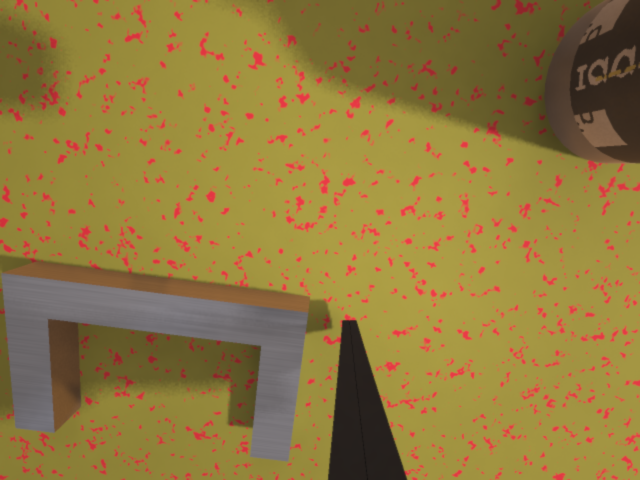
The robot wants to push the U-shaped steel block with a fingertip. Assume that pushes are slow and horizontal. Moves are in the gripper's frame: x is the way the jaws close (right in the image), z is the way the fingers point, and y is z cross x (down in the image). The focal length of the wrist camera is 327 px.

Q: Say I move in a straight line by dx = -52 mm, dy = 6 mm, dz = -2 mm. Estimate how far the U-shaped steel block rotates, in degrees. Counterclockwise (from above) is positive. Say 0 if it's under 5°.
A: 0

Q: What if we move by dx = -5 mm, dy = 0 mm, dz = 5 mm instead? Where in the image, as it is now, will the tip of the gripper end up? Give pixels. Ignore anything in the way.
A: [338, 323]
